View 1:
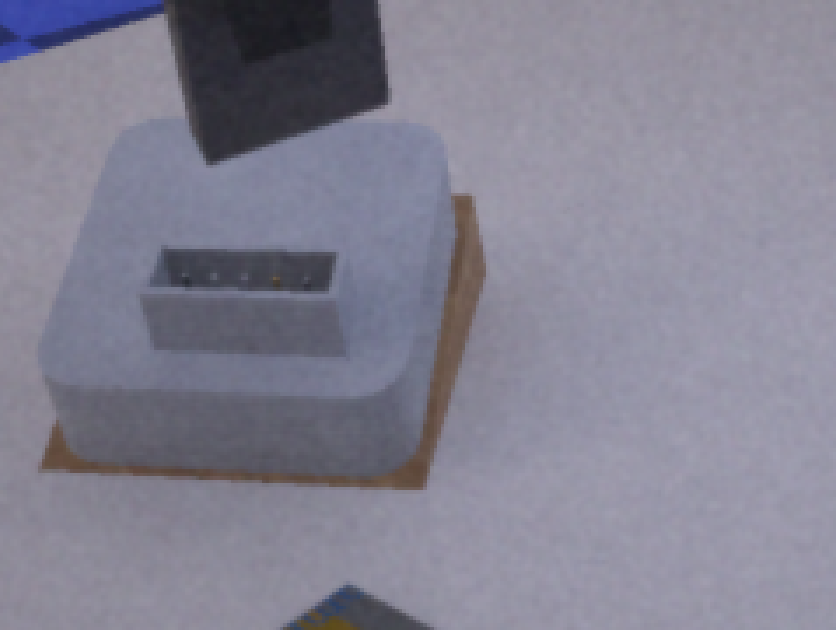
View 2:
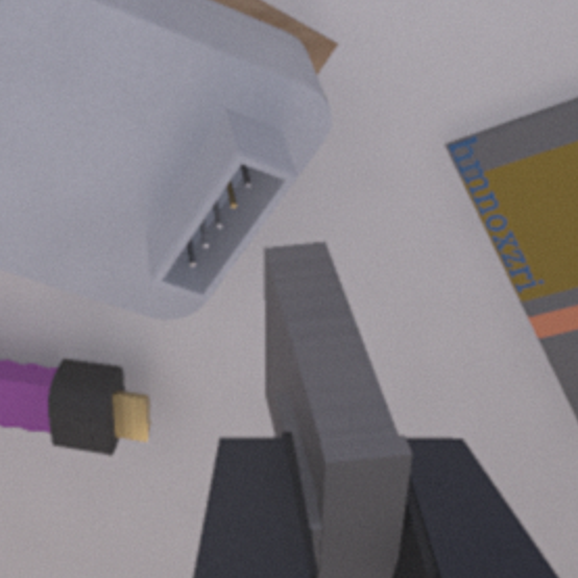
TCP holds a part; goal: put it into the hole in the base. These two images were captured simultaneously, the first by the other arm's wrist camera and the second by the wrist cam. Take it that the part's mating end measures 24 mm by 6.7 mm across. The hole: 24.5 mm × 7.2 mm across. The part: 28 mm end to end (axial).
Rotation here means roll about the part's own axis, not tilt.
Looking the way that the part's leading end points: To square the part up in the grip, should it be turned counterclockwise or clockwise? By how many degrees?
6° clockwise
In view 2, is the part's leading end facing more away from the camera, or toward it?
Away
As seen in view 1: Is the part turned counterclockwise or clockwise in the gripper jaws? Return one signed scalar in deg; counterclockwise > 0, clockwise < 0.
6
